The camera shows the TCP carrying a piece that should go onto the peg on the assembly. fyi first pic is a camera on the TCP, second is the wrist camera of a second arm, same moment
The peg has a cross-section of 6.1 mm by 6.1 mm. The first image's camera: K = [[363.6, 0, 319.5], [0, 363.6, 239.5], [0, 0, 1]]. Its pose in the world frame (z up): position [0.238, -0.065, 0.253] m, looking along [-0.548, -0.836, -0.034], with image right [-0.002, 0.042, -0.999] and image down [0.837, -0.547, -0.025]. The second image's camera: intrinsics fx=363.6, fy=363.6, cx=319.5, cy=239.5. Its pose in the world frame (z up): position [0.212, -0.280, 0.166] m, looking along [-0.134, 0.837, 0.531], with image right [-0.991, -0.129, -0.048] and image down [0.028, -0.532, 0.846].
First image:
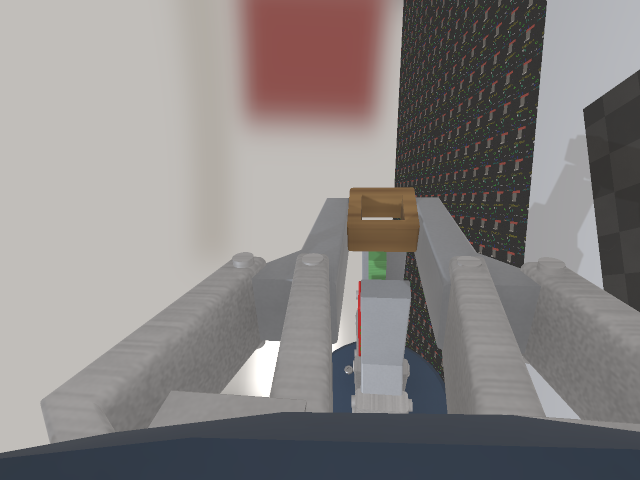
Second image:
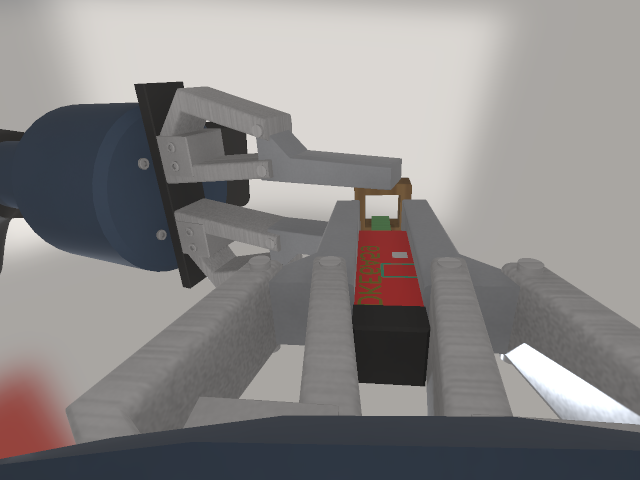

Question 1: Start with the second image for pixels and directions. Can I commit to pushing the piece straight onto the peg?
Yes. It's lined up and straight, so slide it straight on.
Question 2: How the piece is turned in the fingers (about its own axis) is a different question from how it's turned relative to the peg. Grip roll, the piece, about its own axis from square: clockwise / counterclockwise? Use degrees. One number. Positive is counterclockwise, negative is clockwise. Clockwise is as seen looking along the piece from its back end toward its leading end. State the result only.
0
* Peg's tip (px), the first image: x=377, y=254
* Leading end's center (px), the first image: x=381, y=230
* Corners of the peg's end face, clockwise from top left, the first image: x=368, y=248, x=386, y=248, x=386, y=261, x=368, y=260
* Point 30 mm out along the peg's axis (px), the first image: x=380, y=180
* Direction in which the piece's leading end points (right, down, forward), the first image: [0.08, 0.74, 0.67]
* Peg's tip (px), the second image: x=380, y=224
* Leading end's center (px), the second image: x=382, y=211
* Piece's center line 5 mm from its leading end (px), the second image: x=381, y=207
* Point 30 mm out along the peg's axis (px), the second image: x=378, y=197
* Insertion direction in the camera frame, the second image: [-0.12, 0.42, -0.90]
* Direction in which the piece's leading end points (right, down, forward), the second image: [-0.12, 0.41, -0.90]
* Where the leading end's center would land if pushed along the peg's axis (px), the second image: x=383, y=221
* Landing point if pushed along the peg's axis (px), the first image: x=380, y=252
